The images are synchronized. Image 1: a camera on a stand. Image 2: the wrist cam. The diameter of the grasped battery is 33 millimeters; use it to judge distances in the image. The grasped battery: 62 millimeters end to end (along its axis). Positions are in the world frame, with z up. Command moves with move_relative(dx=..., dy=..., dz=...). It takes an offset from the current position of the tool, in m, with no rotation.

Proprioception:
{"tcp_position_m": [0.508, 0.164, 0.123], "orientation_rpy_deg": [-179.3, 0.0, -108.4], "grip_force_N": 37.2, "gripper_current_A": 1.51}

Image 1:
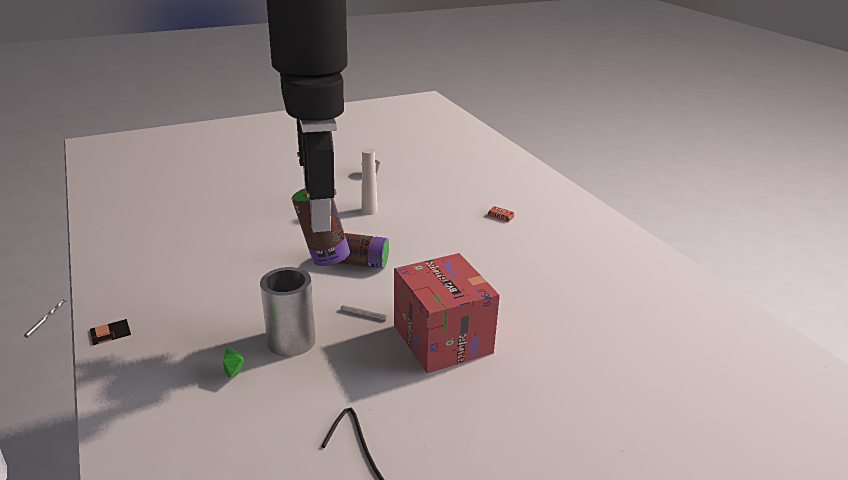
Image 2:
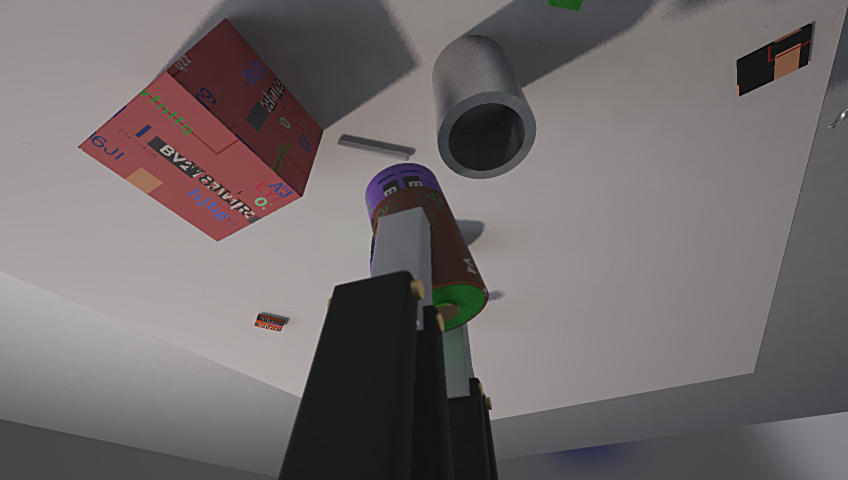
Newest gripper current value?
1.51 A
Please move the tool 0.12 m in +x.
move_relative(dx=0.120, dy=0.000, dz=0.000)
